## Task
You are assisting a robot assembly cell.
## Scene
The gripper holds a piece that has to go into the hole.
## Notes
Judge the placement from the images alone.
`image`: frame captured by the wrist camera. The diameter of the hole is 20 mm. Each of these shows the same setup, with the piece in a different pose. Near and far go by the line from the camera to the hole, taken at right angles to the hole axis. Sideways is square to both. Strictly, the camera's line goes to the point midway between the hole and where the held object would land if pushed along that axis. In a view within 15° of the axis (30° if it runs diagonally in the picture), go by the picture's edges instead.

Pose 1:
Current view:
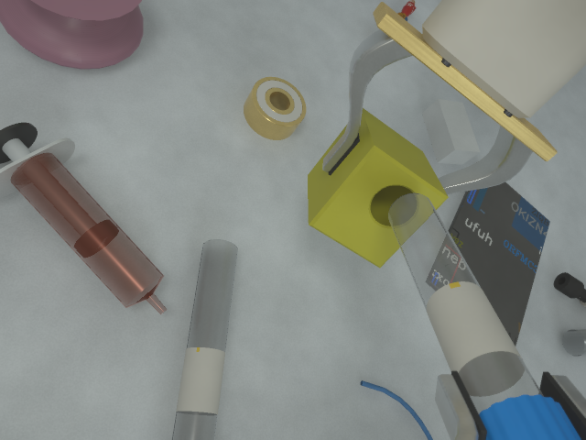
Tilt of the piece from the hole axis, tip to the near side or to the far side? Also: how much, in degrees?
4.5 deg to the near side

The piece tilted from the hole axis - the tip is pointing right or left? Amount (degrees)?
2.9 deg left

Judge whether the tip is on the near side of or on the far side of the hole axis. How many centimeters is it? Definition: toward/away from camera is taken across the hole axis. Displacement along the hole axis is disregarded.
0.2 cm to the near side

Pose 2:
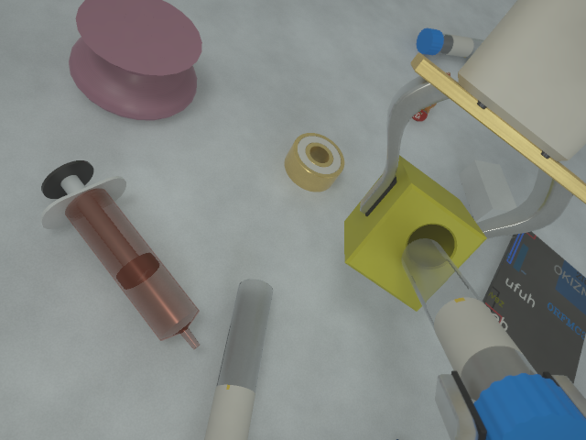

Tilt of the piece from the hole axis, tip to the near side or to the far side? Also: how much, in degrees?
0.7 deg to the far side

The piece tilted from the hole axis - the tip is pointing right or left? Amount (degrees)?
5.4 deg left

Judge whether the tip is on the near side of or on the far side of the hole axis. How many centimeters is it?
0.2 cm to the far side
